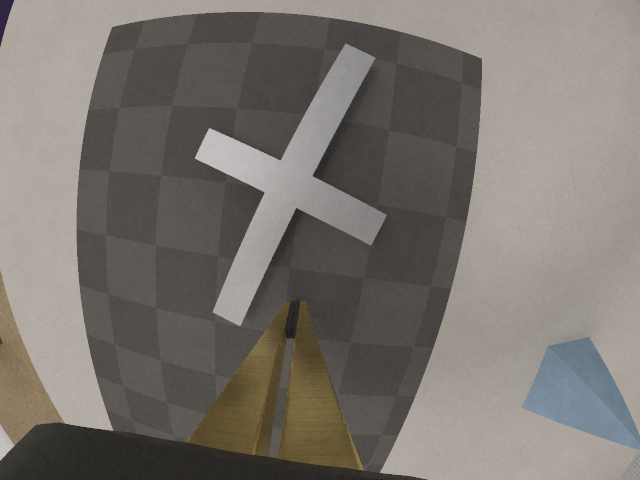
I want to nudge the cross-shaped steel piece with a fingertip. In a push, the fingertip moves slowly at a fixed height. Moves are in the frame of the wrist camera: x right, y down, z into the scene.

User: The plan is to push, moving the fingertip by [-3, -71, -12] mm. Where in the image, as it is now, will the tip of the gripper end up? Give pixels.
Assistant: [287, 151]

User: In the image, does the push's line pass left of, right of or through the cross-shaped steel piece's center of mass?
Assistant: Through it

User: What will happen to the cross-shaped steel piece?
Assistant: It slides along with almost no turn.

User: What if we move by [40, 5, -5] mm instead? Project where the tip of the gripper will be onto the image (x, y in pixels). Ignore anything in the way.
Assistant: [380, 317]
